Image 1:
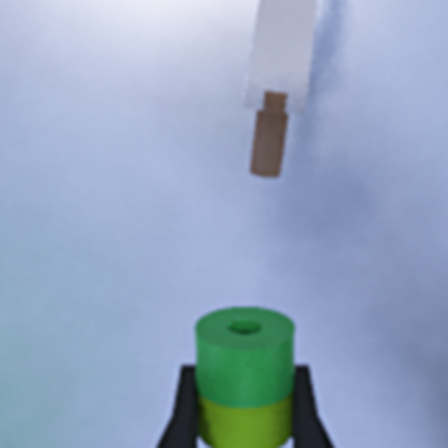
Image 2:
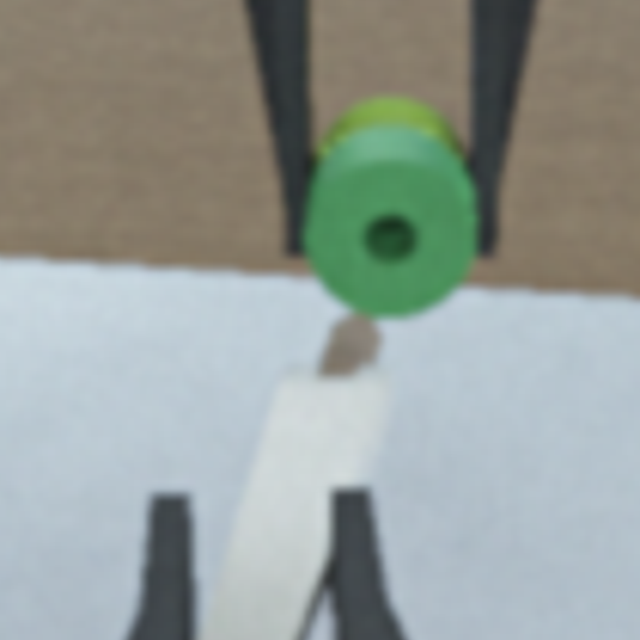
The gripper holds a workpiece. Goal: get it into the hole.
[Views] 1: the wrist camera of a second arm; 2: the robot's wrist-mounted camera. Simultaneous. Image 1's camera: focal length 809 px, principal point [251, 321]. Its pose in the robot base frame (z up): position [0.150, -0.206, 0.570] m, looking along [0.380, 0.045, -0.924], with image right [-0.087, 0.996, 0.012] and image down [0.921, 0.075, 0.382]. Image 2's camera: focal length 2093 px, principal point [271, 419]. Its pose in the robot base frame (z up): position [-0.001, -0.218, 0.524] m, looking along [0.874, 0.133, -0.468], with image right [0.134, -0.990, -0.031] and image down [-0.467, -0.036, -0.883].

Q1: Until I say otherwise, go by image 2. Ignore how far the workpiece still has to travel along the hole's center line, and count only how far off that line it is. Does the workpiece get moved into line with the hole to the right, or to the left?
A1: right
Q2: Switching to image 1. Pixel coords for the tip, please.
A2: [264, 173]
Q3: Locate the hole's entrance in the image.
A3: [245, 326]
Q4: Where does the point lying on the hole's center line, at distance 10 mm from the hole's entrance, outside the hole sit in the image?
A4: [244, 275]
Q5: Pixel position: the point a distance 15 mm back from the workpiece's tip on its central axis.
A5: [277, 81]
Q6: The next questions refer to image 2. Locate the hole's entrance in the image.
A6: [390, 241]
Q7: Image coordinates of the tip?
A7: [356, 338]
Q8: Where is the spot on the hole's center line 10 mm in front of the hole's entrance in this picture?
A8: [390, 275]
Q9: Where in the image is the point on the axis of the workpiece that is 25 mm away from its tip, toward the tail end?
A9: [316, 454]
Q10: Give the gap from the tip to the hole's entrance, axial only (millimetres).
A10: 28
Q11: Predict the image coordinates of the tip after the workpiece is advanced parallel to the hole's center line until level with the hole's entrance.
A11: [359, 233]
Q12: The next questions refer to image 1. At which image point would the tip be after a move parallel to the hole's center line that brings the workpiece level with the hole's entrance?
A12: [263, 328]
